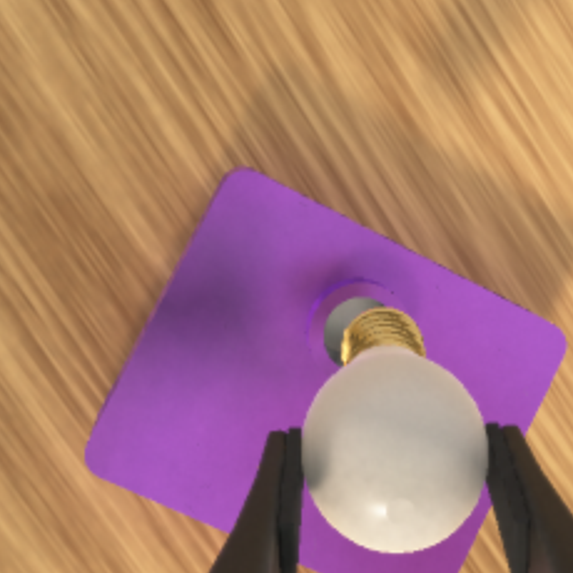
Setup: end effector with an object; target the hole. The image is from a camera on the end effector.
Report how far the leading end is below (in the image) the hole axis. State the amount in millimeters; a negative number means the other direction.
-4.0

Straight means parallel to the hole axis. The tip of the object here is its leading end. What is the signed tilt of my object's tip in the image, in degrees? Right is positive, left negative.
9°

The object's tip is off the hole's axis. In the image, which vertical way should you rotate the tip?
Down

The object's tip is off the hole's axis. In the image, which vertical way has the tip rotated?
Up

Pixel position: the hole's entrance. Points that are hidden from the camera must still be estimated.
(360, 334)

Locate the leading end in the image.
(382, 342)

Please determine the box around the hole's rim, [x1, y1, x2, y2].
[323, 297, 397, 372]

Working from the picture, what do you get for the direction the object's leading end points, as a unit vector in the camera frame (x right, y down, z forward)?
[0.00, -0.24, 0.97]

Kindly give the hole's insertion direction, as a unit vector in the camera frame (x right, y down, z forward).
[-0.16, -0.01, 0.99]

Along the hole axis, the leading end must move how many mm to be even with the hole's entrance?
21.7 mm

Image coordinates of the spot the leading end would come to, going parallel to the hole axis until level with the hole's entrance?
(362, 317)

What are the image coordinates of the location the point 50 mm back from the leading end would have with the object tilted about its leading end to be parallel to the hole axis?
(456, 432)

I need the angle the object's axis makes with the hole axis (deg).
16°

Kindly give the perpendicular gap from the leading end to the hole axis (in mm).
4.0 mm
